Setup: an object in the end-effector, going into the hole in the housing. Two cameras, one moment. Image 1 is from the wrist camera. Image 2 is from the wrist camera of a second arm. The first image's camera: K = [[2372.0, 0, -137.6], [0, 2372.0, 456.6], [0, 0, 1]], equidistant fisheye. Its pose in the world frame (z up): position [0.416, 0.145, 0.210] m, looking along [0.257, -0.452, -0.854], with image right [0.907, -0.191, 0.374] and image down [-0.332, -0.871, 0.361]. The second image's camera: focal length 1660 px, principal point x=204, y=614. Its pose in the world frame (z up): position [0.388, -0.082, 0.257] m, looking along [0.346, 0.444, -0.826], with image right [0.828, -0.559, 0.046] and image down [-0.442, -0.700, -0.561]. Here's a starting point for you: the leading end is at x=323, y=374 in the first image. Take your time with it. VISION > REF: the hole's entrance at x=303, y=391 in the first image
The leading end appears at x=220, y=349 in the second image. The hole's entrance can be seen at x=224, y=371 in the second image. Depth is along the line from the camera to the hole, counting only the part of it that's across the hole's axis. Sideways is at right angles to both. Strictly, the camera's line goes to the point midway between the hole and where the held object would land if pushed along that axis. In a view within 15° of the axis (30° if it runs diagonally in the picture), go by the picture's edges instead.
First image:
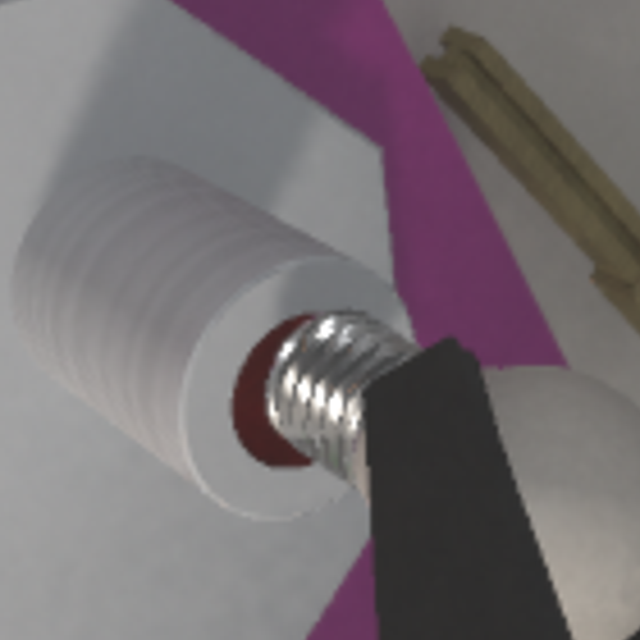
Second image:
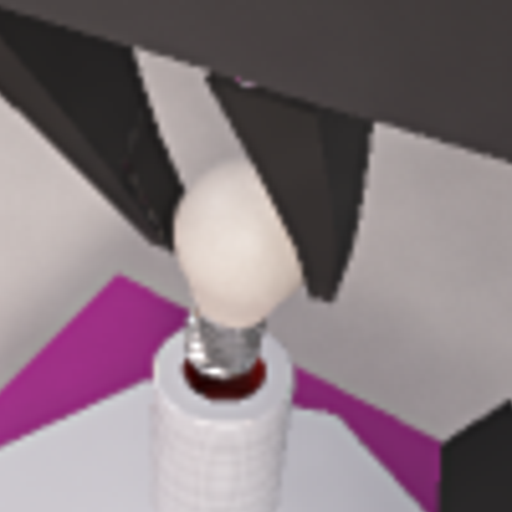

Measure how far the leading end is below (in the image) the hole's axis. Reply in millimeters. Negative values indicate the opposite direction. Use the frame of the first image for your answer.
-2
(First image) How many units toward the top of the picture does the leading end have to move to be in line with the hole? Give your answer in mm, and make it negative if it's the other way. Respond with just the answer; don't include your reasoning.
-2
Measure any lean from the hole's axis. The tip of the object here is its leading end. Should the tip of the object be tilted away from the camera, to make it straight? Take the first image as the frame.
Yes
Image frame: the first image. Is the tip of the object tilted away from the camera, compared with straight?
No
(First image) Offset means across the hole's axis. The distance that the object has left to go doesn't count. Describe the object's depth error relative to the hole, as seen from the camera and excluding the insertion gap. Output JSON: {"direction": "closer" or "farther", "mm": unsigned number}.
{"direction": "closer", "mm": 1}
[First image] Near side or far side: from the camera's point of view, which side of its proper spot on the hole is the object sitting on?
Near side
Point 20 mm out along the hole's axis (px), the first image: x=447, y=485
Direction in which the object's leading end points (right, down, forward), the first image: [-0.45, -0.42, 0.79]
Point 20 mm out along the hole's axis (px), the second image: x=231, y=277
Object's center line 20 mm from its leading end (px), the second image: x=242, y=259
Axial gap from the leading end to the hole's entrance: 3 mm
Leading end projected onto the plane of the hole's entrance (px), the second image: x=219, y=360
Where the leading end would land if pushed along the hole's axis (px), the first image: x=306, y=364
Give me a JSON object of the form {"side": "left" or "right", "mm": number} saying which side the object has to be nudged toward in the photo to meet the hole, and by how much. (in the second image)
{"side": "right", "mm": 1}
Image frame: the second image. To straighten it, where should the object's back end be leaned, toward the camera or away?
It should be leaned away from the camera.
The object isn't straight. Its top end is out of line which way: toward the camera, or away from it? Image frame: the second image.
toward
